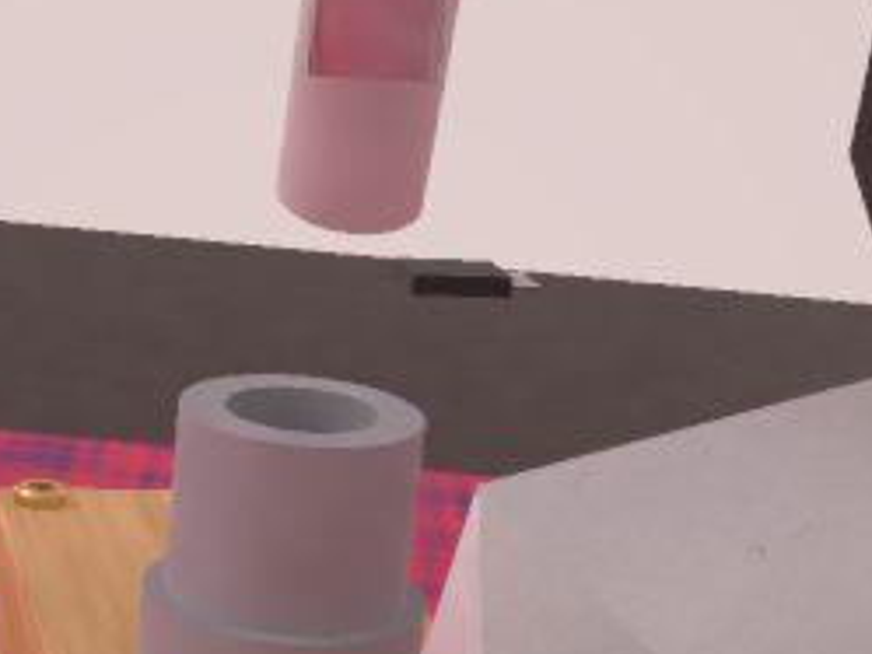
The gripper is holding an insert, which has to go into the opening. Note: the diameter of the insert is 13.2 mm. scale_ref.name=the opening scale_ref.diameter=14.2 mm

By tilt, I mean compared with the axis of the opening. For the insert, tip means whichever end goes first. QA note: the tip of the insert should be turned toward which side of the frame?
Right
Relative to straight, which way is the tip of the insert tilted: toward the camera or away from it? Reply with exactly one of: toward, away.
away
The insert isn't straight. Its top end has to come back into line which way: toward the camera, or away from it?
away
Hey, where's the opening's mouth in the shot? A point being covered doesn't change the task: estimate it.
(302, 409)
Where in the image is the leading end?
(349, 195)
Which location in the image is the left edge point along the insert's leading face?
(275, 185)
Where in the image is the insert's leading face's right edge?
(422, 205)
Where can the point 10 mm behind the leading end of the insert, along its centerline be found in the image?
(365, 94)
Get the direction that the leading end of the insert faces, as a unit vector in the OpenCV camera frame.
[-0.12, 0.80, 0.59]
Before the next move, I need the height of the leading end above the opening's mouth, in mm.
19.7 mm
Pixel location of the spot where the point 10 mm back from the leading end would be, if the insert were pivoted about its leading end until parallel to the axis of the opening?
(360, 82)
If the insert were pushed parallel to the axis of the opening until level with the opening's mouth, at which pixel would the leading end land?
(327, 407)
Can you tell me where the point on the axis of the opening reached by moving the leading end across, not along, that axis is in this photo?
(323, 195)
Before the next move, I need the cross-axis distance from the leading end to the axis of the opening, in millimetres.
2.6 mm
